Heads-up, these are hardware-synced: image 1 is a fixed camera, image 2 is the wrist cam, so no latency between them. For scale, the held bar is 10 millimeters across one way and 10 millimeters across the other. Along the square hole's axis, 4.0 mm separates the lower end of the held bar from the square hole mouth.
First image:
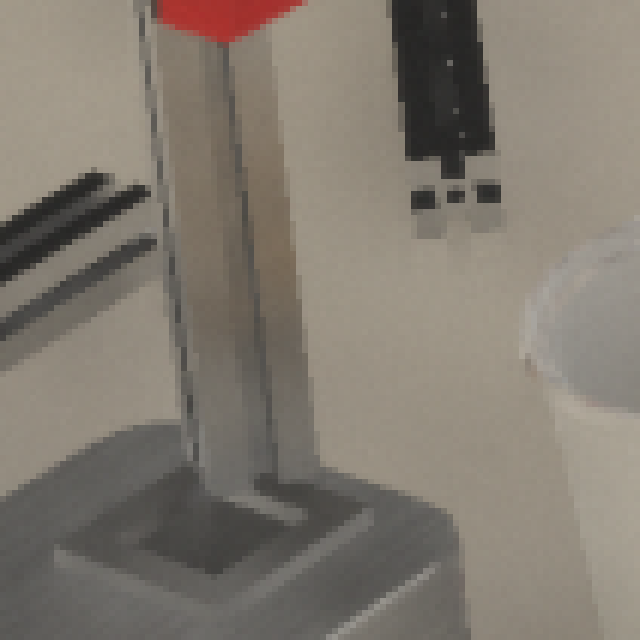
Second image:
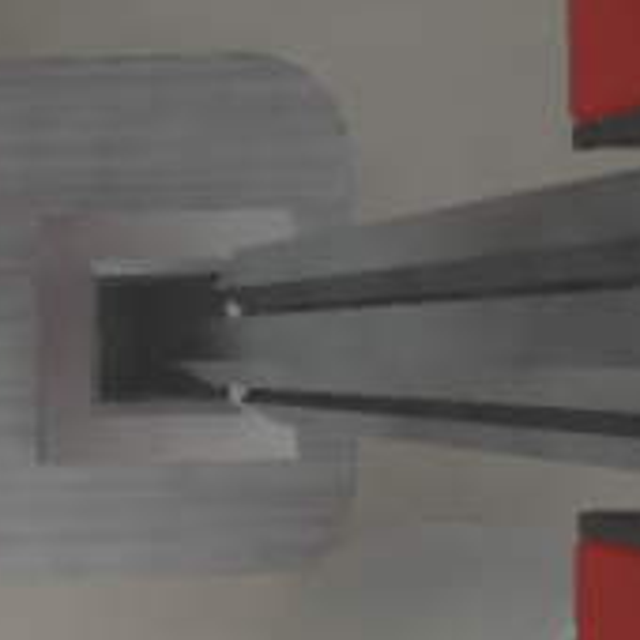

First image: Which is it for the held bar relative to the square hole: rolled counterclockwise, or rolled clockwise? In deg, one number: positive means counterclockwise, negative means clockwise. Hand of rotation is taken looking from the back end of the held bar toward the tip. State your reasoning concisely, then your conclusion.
Across its tip, its midline runs from (199, 475) to (305, 449)
Matched to the square hole, that would run from (214, 487) to (289, 438)
So it's rolled about 32° clockwise
=> -32

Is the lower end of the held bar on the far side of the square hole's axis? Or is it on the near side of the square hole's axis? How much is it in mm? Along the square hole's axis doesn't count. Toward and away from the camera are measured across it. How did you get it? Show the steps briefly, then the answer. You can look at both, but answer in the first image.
The first image: tip at (252, 462), square hole at (212, 526)
The second image: tip at (258, 337), square hole at (168, 337)
Let g be the gap along the axis, d the offset away from the first image's camera, and s the offset to the right in the first image
s ≈ 4.2 mm
In the first image it looks 5.3 mm out along the axis: 0.86 g + 0.51 d = 5.3
In the second image it looks 0.3 mm across the axis (down is positive): -0.72 d + 0.69 s = 0.3
Solving: g = 4.0 mm, d = 3.6 mm
=> 3.6 mm to the far side

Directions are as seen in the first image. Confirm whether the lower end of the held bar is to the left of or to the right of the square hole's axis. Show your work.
Tip at (252, 462), square hole at (212, 526)
Gap along the axis ≈ 4.0 mm
Pushed straight in, it lands at (257, 499)
Its miss has a component of 47.0 px right
Scale that way ≈ 11.15 px/mm
Offset = 47.0 / 11.15 = 4.2 mm
=> Right
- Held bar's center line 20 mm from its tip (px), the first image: (229, 272)
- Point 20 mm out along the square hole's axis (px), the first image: (188, 336)
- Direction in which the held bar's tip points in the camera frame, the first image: [0.03, 0.91, 0.42]
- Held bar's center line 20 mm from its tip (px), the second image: (401, 333)
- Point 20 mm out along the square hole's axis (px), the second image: (280, 333)
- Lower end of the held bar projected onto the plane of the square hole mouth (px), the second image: (237, 338)

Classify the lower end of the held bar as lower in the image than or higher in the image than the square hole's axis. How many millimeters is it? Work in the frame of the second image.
0.3 mm lower
